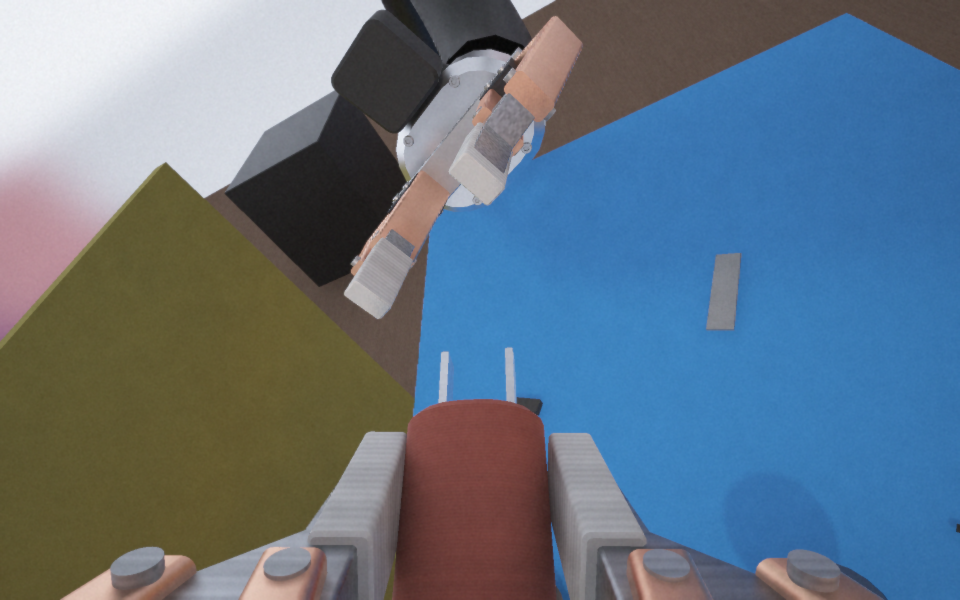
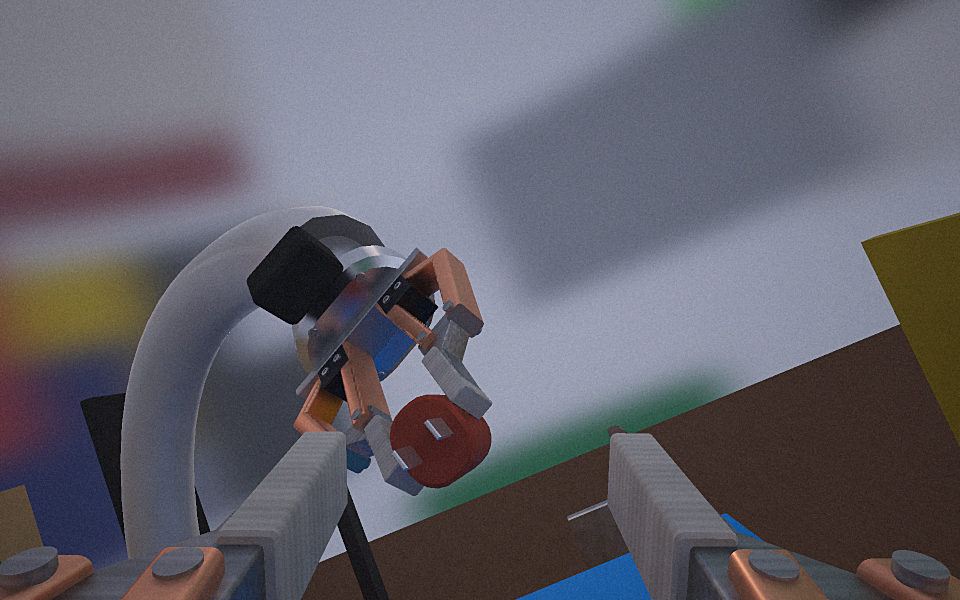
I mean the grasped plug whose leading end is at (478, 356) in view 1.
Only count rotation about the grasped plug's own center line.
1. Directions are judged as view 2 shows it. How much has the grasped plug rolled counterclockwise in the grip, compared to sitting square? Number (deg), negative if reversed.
-8
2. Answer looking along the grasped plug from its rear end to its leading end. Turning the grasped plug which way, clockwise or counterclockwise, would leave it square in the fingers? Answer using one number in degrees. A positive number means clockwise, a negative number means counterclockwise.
+8
